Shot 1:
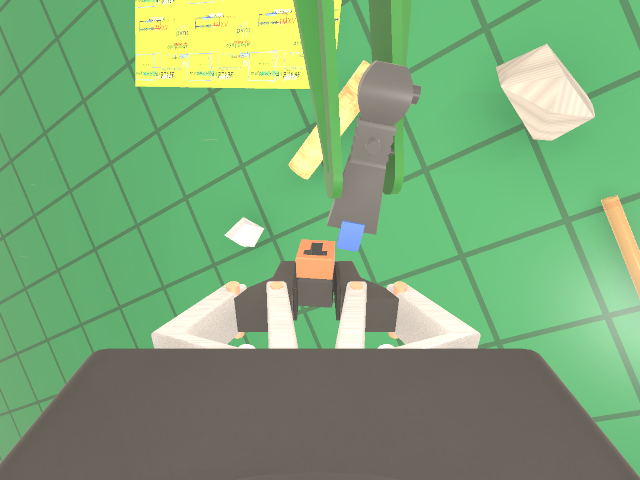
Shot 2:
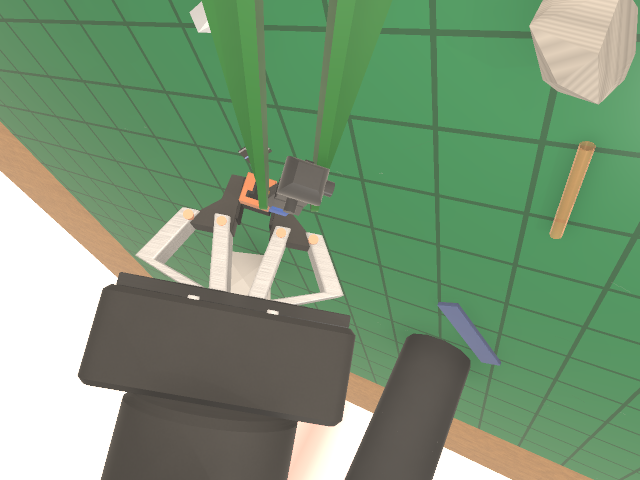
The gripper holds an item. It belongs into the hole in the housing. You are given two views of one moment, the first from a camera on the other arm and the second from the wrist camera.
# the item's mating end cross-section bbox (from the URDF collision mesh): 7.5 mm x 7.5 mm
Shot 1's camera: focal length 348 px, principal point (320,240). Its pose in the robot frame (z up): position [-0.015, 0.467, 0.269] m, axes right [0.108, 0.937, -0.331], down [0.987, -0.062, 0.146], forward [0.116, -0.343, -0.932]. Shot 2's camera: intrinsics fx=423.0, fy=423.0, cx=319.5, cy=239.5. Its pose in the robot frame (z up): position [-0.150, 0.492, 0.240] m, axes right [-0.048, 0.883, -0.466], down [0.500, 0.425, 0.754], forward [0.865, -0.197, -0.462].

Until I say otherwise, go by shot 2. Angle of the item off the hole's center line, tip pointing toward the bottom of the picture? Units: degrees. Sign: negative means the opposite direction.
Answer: -1

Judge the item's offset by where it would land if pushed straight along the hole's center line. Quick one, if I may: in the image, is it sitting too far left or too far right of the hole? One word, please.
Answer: right

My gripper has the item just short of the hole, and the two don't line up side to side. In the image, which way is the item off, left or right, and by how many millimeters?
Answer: Right, 10 mm

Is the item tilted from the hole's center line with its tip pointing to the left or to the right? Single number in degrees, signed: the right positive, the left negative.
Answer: -10

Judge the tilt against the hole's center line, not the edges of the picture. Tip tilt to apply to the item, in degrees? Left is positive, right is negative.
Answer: -10°

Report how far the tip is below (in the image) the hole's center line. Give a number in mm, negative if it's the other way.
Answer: 8
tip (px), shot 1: (346,245)
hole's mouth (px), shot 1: (316,248)
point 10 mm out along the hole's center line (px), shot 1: (315,225)
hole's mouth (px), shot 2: (257,190)
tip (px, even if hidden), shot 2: (278,206)
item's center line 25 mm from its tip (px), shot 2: (289,195)
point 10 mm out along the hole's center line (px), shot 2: (256,185)
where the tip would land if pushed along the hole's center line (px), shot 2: (279,207)
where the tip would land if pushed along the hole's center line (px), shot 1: (346,257)
